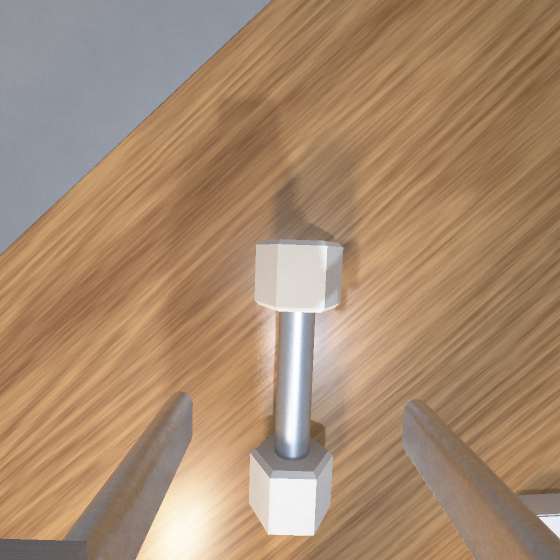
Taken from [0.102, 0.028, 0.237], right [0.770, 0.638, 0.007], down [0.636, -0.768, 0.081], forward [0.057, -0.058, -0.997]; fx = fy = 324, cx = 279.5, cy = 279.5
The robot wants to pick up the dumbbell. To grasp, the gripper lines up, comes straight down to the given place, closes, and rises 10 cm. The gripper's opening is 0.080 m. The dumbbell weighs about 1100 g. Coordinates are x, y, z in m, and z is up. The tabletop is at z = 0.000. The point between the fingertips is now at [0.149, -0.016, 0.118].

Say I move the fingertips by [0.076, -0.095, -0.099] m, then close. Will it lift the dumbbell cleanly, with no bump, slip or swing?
No

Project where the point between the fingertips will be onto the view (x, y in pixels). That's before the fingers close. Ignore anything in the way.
[286, 513]
